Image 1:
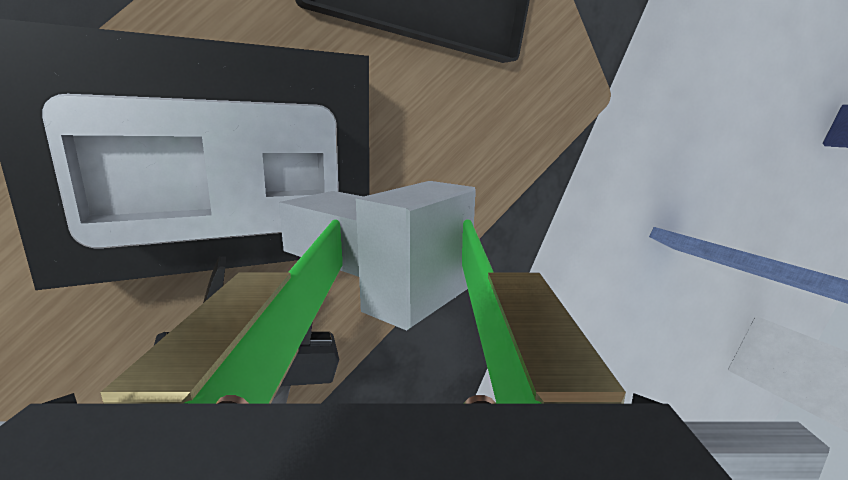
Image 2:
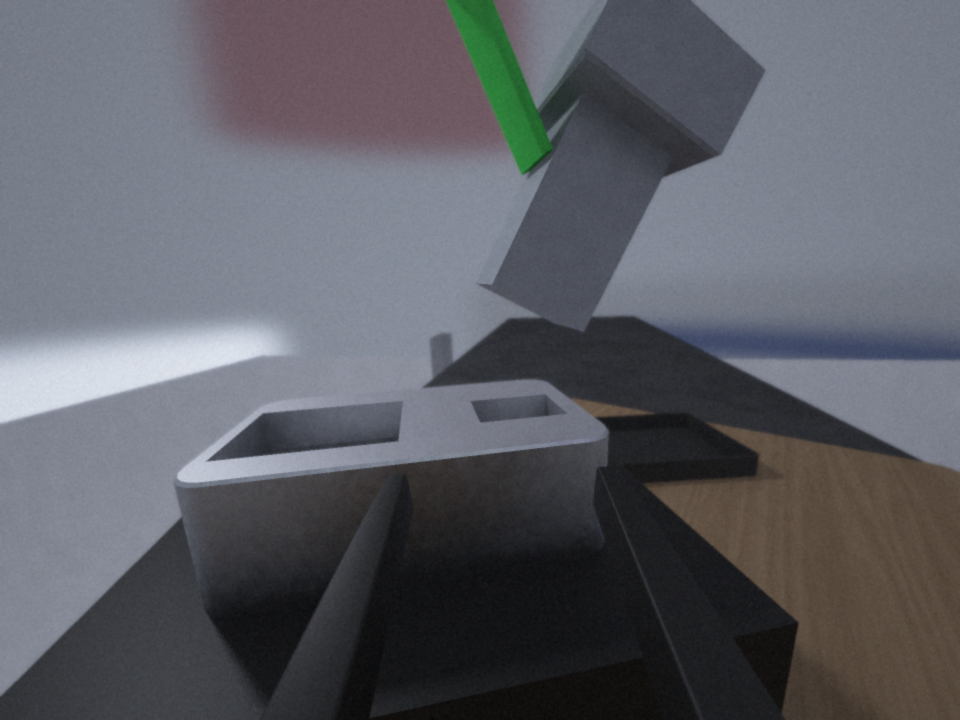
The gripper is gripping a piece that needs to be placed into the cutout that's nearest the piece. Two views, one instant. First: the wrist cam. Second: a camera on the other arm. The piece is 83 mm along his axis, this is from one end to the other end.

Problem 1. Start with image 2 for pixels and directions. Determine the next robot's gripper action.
Tilt the piece's rear end 26.9° left and 8.8° towards the camera, pivoting on its tip. Turn it 2.1° clockwise, as seen from its rear end. Shift the piece 4.4 mm left and 16.4 mm away from the camera. Then slide it straight in.

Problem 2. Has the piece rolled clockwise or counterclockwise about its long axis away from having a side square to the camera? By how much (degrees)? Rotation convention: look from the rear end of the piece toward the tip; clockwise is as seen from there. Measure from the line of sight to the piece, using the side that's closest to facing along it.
19.0° counterclockwise

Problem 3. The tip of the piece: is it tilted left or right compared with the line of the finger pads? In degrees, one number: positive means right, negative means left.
-53.8
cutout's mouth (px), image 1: [295, 174]
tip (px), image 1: [309, 219]
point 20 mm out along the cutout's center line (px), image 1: [300, 179]
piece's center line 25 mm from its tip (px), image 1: [343, 228]
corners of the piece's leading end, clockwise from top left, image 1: [278, 202], [332, 190], [335, 234], [283, 250]
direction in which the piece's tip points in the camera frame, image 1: [-0.81, -0.20, 0.56]
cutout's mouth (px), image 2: [516, 407]
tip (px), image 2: [526, 306]
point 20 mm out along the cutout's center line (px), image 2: [515, 359]
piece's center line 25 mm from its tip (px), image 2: [560, 237]
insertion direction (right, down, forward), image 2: [0.04, 0.98, 0.21]
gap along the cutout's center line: 41.8 mm
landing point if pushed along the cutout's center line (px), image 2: [527, 422]
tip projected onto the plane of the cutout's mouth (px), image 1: [296, 203]
